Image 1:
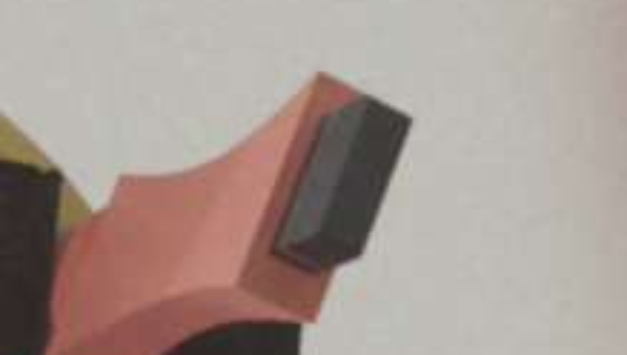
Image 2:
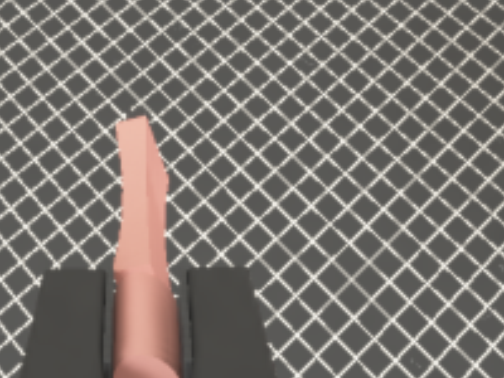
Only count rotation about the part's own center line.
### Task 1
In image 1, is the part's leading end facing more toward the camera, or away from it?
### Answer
Toward
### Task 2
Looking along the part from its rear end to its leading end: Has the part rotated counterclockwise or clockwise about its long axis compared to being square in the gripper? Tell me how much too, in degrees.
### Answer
Counterclockwise, 16 degrees
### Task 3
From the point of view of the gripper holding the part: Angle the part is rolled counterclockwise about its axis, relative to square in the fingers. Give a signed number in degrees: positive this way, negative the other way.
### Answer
+16
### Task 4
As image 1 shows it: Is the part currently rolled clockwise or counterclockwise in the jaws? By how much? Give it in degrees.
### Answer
Clockwise, 16 degrees
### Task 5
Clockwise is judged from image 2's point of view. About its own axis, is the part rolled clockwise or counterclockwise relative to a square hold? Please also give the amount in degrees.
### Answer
Counterclockwise, 16 degrees
